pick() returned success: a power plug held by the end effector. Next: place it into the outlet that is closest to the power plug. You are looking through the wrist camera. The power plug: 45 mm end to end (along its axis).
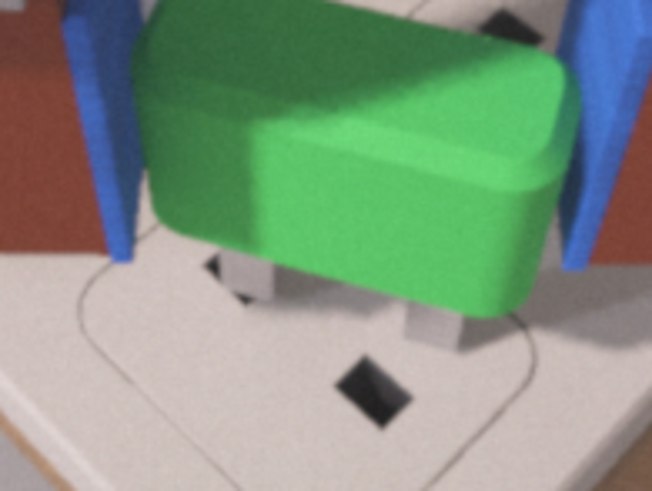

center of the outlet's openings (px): (305, 330)
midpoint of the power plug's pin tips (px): (341, 308)
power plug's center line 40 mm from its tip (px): (353, 93)
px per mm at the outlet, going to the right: 8.6
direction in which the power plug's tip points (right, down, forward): [-0.03, 0.59, 0.81]
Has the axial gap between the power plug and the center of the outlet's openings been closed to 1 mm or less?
yes
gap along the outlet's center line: 1 mm
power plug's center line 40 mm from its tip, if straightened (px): (343, 120)
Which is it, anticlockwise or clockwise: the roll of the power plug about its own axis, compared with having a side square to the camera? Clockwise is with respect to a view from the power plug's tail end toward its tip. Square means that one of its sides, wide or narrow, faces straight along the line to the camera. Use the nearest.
clockwise
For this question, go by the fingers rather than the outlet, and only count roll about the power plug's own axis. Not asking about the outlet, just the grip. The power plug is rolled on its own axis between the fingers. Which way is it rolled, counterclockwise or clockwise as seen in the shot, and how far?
Clockwise, 17°
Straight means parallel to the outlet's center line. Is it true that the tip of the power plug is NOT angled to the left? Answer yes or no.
no
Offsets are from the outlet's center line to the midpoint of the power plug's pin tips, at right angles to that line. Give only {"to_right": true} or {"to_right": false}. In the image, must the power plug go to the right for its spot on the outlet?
{"to_right": false}
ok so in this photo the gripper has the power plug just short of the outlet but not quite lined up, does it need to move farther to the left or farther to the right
farther to the left
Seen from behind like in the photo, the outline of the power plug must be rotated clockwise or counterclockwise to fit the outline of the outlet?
clockwise
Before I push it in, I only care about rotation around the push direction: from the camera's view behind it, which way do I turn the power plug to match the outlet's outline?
Clockwise
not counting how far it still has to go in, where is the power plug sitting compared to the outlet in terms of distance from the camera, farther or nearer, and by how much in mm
farther, 2 mm
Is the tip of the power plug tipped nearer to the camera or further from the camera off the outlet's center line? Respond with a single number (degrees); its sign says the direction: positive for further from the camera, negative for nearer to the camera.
-4
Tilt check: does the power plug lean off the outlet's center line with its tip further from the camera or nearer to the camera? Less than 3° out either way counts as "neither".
nearer
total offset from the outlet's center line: 5 mm
